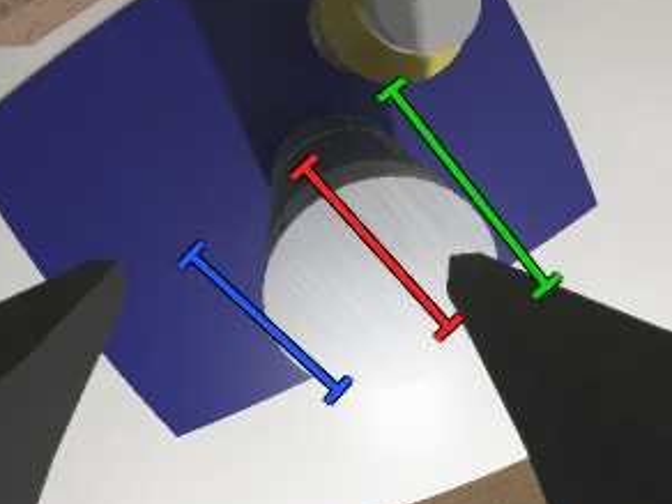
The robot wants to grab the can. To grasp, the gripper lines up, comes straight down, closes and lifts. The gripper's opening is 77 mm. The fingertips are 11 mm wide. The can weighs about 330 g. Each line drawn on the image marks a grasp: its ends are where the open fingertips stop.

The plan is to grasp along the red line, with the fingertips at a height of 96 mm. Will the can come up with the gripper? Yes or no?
Yes
